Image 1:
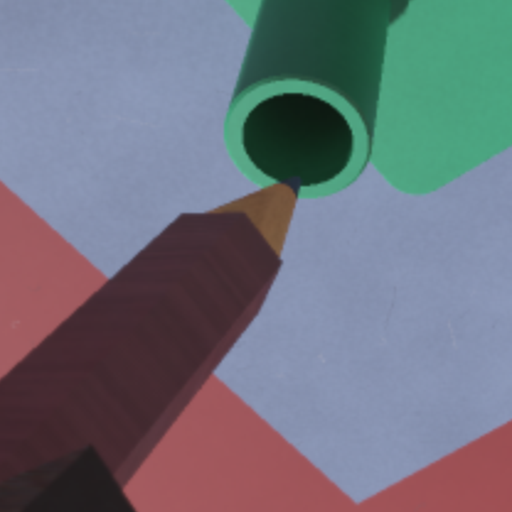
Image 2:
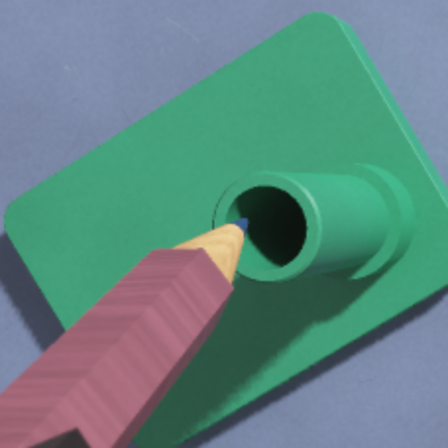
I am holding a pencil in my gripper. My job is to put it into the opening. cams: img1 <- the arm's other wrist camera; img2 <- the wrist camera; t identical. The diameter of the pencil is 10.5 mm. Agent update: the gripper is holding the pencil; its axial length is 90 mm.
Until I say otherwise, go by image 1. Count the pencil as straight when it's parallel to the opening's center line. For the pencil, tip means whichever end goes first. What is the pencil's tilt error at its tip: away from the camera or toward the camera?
The tip is off by 12.6° away from the camera.

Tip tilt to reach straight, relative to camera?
12.6° toward the camera.

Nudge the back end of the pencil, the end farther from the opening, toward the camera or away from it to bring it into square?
Away from it

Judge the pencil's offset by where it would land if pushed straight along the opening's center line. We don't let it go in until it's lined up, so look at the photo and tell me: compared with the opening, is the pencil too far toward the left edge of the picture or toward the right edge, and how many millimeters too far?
Toward the right edge, 0.6 mm

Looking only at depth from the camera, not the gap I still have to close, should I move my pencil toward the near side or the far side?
Toward the near side.

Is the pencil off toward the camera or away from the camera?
away from the camera

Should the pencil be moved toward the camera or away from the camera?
toward the camera

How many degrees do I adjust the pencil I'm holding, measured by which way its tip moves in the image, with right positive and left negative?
-10.7°

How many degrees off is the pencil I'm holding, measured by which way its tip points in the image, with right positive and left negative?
10.7°
